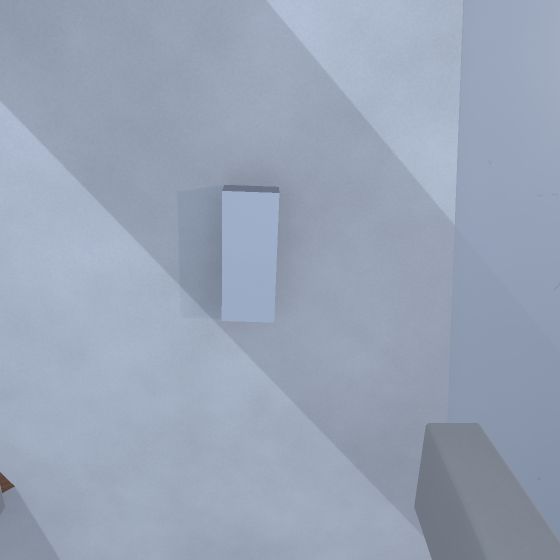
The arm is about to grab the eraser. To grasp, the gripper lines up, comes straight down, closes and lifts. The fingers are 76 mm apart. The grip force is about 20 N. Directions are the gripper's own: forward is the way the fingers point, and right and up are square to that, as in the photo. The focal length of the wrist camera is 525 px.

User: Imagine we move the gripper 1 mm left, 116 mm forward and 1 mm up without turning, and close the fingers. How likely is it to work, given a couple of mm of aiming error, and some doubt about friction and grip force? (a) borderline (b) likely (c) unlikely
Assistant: b

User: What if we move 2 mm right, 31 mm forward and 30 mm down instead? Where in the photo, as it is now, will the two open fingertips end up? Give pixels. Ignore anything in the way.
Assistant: (84, 476) and (381, 477)

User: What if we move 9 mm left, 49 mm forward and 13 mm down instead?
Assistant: (58, 380) and (335, 382)

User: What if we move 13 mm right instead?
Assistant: (69, 467) and (490, 467)
